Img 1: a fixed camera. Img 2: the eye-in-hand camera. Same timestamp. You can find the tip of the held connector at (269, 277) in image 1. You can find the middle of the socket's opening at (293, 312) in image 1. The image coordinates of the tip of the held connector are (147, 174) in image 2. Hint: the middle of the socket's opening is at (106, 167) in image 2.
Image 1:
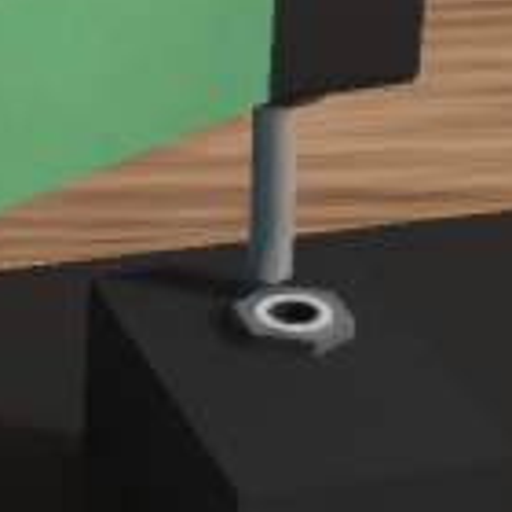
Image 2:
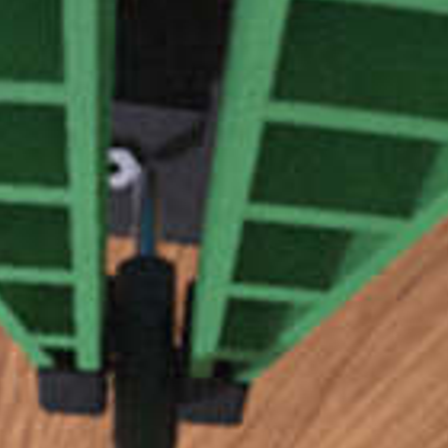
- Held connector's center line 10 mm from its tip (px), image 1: (273, 173)
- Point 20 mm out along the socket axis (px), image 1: (308, 105)
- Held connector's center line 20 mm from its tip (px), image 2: (146, 282)
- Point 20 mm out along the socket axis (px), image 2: (95, 275)
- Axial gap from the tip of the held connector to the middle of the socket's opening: 0.0002 m
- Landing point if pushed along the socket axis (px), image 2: (147, 172)
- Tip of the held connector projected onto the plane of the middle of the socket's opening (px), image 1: (269, 280)

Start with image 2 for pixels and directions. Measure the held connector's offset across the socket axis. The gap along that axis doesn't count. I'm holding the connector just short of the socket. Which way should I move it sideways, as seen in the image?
Left.

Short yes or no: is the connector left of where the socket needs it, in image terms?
No

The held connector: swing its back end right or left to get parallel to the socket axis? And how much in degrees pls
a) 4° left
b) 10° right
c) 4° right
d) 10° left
a

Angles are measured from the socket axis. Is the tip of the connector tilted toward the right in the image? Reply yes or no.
no

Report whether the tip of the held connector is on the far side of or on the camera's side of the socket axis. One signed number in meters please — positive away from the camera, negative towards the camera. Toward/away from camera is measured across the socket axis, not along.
0.0003

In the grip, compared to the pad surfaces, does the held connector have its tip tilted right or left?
Left

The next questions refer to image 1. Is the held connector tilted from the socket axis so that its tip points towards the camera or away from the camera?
Towards

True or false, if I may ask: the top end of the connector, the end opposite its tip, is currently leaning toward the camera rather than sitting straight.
False
